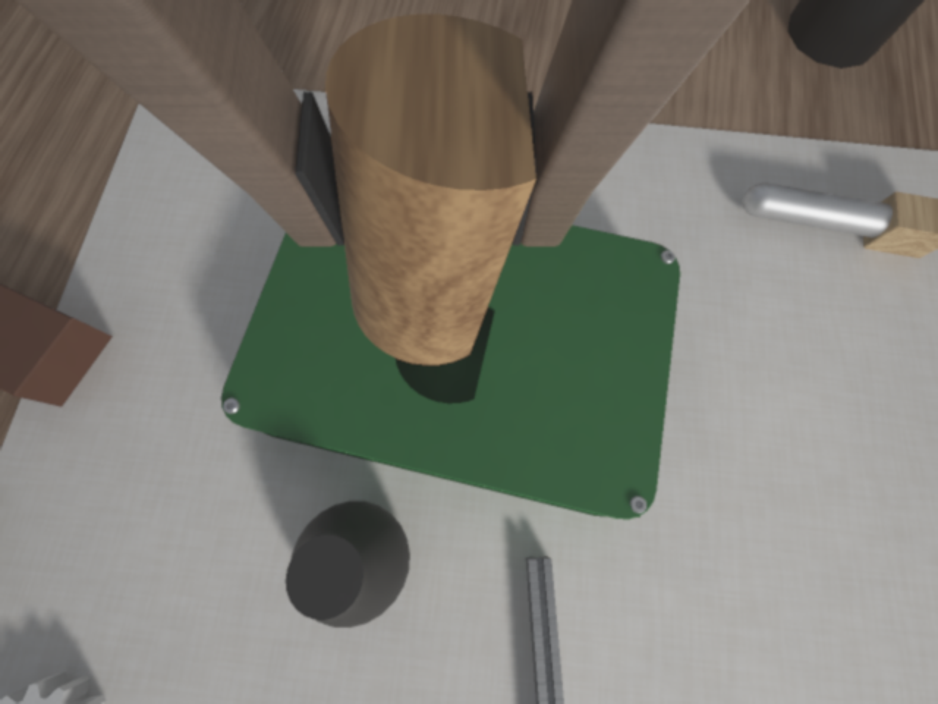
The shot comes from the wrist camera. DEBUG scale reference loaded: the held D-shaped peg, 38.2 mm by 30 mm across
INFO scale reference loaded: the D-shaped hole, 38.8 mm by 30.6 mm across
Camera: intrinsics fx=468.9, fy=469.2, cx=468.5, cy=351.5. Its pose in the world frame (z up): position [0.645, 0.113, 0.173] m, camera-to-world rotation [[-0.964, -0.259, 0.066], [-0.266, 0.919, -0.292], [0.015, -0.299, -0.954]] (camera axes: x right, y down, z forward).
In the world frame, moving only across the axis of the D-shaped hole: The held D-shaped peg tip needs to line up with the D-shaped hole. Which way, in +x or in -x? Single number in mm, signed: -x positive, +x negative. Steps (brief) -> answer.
Move right ≈ 5.6 mm, along [-0.92, -0.39, 0.00]
Move away from the camera ≈ -2.4 mm, along [0.39, -0.92, 0.00]
x: 5.6 × -0.92 + -2.4 × 0.39 = -6.1 mm
Answer: 6.1
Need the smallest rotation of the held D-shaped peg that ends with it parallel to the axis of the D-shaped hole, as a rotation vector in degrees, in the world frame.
[-10, 6, 0]
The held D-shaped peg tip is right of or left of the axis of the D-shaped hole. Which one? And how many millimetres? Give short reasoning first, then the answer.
Tip at [427, 297], D-shaped hole at [452, 346]
Gap along the axis ≈ 35.6 mm
Pushed straight in, it lands at [434, 341]
Its miss has a component of 16.8 px left
Scale that way ≈ 3.02 px/mm
Offset = 16.8 / 3.02 = 5.6 mm
Answer: left, 5.6 mm
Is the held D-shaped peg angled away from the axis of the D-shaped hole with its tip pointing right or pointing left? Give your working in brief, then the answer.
Tip at [427, 297]
50 mm back along its center line: [451, 136]
If it were straight, that would be at [405, 167]
The difference has a component of 49.7 px right
At about 6.2 px/mm, that's 49.7 / 6.2 = 8.0 mm
Its top leans asin(8.0 / 50) = 9° that way, so its tip points left
Answer: left
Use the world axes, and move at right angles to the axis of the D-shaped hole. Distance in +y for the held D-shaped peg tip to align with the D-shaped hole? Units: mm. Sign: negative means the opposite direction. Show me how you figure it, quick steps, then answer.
Move right ≈ 5.6 mm, along [-0.92, -0.39, 0.00]
Move away from the camera ≈ -2.4 mm, along [0.39, -0.92, 0.00]
y: 5.6 × -0.39 + -2.4 × -0.92 = 0.0 mm
Answer: 0.0
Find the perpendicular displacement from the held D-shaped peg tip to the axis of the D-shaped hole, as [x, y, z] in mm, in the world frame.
[-6.0, 0.1, 0.0]
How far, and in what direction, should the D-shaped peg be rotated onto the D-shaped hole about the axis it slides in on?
13 degrees clockwise
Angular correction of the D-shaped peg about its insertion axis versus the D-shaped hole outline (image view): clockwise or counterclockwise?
clockwise
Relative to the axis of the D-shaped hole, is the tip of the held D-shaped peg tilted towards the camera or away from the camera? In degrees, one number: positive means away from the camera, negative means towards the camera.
-7
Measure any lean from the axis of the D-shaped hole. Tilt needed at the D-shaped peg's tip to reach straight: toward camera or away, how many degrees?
Away, 7°
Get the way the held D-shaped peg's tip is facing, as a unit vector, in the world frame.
[0.10, 0.17, -0.98]
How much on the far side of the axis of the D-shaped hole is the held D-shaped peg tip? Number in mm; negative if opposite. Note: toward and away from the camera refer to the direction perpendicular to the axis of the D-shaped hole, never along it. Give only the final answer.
2.4
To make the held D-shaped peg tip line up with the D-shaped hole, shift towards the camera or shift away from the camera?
towards
